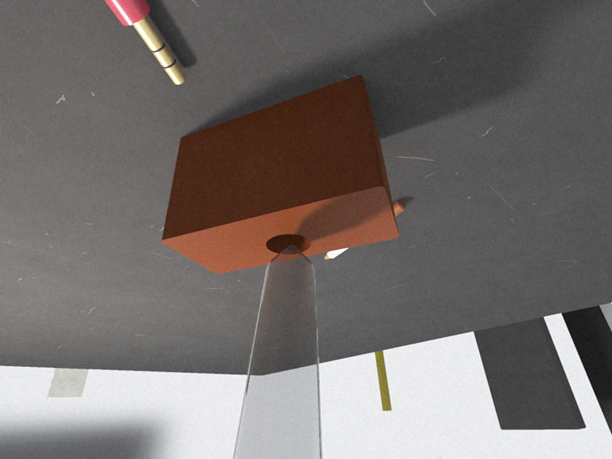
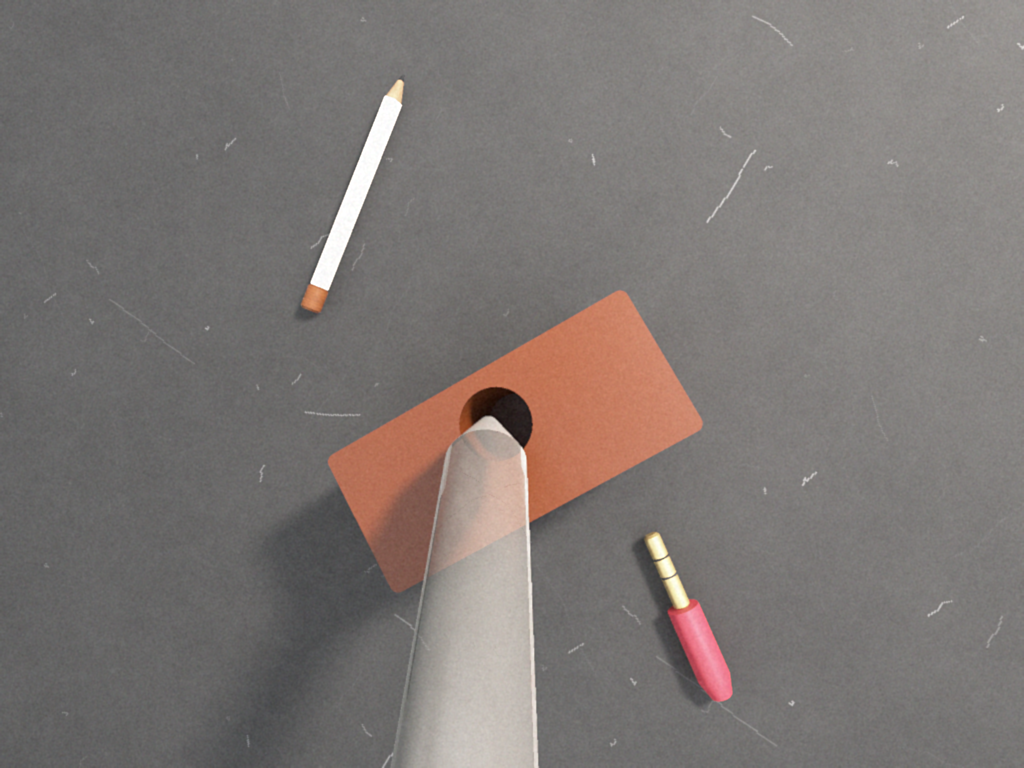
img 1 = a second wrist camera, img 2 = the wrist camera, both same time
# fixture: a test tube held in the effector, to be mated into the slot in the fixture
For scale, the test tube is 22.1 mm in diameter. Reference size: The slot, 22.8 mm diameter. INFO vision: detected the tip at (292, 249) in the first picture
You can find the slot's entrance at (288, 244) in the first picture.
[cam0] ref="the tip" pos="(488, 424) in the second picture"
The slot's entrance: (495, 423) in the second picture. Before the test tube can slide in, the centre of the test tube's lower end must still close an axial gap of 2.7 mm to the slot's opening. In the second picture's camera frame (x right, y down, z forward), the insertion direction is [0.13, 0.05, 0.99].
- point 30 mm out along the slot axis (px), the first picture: (289, 303)
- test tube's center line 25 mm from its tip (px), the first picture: (290, 280)
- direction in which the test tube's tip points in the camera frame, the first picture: [0.00, -0.48, 0.88]
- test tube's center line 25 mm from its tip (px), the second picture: (484, 475)
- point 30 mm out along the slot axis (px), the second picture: (476, 425)
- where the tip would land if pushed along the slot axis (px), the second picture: (490, 423)
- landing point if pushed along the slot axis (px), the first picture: (292, 244)
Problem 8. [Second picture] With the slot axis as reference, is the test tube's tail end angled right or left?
right
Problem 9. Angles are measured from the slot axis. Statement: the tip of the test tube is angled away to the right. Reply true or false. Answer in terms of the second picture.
false
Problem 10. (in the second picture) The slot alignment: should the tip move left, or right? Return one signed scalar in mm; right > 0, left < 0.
2
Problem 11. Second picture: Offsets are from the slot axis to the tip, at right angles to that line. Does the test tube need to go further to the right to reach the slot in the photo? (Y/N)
Y
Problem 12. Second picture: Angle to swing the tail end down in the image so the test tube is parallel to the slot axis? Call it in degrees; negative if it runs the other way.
-32
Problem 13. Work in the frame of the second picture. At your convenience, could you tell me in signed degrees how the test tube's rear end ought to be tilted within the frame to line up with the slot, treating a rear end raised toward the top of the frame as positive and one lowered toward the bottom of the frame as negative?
+32°
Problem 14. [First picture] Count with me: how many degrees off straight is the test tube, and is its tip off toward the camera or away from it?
32 degrees, away from the camera.
